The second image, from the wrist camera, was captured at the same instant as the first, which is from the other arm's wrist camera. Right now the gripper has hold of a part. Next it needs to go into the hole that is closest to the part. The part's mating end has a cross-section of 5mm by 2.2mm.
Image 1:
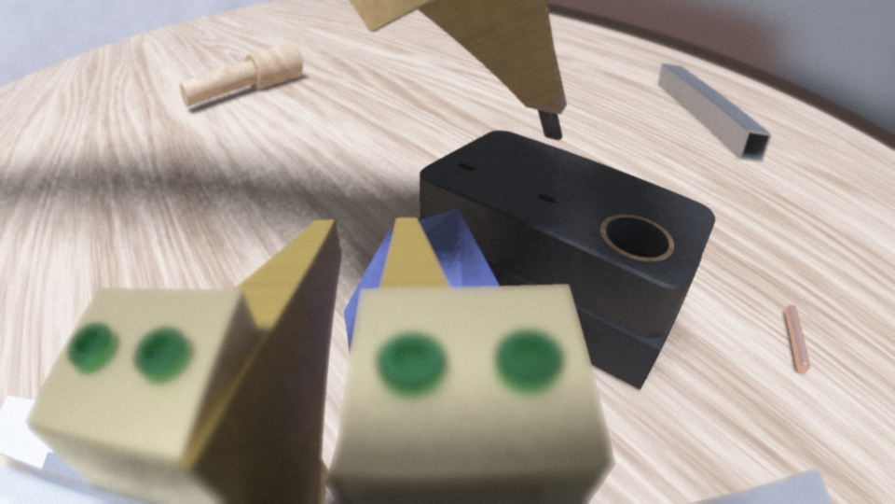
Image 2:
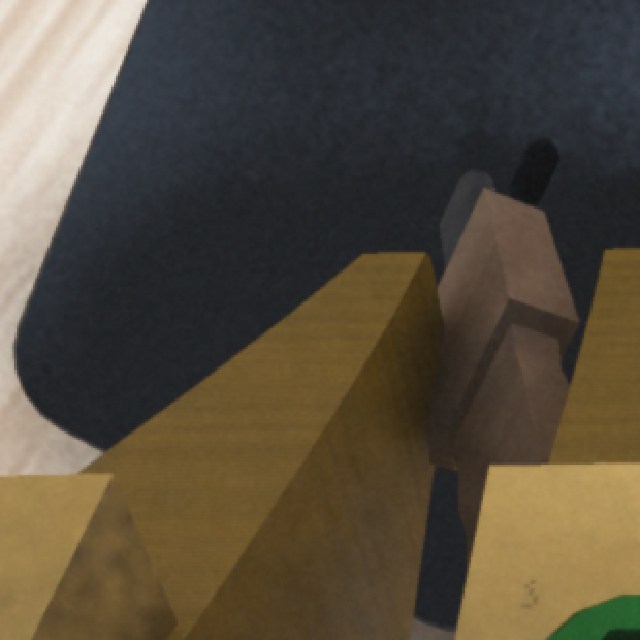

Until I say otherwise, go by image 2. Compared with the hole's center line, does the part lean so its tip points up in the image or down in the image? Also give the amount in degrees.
Up, 22°

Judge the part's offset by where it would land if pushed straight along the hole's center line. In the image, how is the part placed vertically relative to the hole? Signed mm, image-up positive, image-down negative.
-0.9 mm

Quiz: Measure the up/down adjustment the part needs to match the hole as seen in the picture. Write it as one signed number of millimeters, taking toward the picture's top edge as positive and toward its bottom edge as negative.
+0.9 mm

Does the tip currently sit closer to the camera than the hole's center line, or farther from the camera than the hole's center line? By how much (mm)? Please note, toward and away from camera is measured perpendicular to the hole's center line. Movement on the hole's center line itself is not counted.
Closer, 0.8 mm

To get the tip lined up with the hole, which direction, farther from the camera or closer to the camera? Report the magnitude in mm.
Farther, 0.8 mm

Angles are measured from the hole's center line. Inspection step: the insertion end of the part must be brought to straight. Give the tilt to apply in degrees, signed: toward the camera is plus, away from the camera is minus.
17°

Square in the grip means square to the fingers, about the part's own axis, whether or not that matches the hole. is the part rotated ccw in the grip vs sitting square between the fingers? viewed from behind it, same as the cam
no

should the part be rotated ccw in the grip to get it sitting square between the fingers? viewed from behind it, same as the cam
yes

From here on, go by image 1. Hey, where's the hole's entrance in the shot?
[546, 198]

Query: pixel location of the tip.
[553, 136]

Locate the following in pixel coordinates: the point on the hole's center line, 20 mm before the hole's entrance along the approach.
[557, 130]

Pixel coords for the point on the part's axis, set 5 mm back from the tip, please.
[550, 121]

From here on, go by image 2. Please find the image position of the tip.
[466, 205]

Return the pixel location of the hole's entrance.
[533, 175]

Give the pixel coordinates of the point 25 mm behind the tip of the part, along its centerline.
[505, 402]

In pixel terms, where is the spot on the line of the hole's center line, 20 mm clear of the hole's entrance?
[443, 195]

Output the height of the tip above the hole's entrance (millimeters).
18.6 mm

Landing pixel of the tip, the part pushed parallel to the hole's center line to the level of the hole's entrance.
[545, 184]

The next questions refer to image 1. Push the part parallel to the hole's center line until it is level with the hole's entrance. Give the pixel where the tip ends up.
[544, 199]
